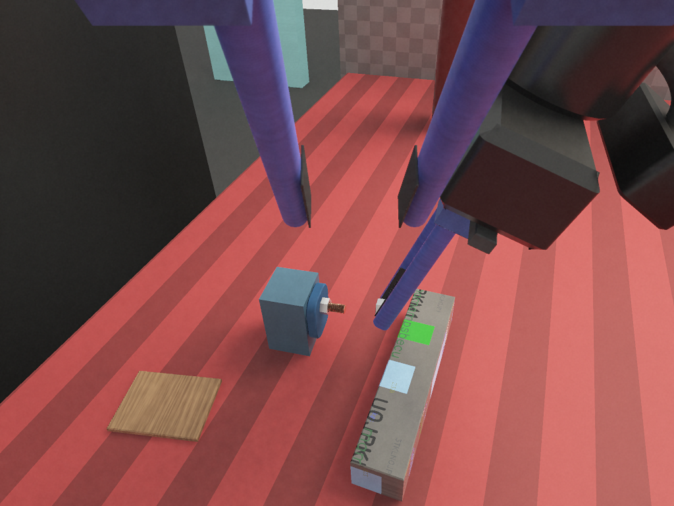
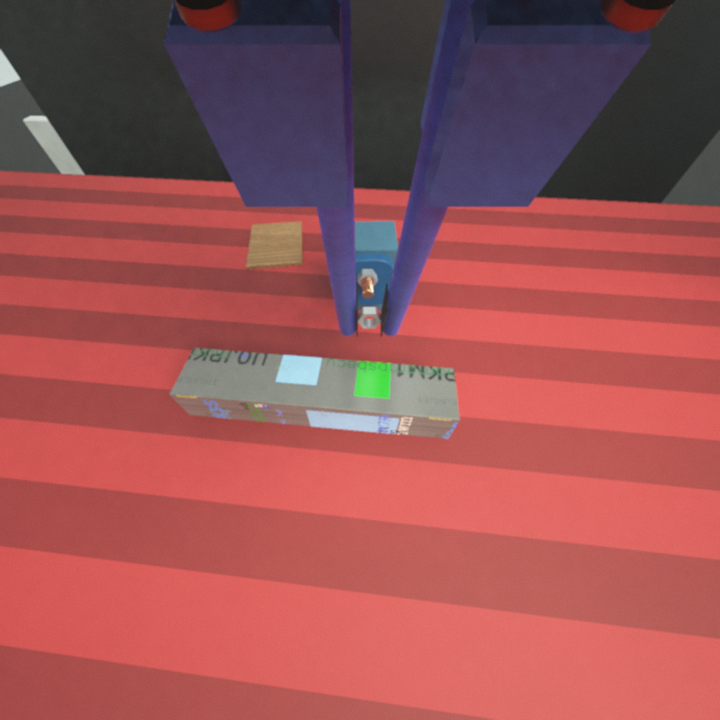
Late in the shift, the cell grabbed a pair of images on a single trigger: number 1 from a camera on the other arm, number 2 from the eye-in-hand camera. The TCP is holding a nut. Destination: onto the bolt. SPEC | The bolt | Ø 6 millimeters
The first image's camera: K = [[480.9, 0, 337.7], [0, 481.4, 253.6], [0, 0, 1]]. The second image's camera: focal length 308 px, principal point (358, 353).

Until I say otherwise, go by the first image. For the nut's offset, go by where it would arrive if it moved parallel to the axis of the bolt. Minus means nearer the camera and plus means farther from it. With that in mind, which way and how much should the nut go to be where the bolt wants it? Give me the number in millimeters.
+5.0 mm
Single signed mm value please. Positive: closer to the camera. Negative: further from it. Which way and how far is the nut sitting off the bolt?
5.0
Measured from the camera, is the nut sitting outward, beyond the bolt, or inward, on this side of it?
Inward
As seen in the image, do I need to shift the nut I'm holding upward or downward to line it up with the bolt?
downward
